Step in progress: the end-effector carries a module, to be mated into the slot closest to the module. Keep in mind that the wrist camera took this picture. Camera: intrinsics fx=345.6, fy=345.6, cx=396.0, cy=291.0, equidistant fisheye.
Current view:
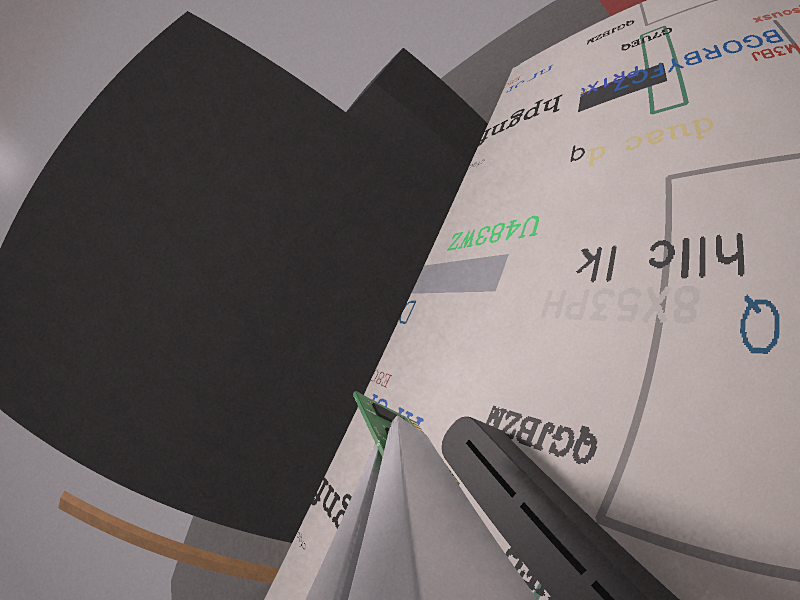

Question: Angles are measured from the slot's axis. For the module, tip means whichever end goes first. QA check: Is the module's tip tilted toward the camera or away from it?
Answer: The tip is tilted 1.8° away from the camera.
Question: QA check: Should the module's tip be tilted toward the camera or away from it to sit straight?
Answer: The tip should be tilted 1.8° toward the camera.
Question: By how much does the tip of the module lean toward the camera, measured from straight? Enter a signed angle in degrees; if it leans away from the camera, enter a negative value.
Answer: -1.8°
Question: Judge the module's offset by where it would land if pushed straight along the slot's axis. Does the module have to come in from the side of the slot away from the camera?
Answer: Yes
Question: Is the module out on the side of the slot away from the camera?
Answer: Yes
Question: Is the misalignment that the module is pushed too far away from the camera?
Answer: Yes
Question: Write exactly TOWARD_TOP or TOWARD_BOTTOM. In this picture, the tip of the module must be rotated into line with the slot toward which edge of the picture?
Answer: TOWARD_TOP
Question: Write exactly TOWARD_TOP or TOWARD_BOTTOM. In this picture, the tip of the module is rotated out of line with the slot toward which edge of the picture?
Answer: TOWARD_BOTTOM
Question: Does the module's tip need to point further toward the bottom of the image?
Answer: No
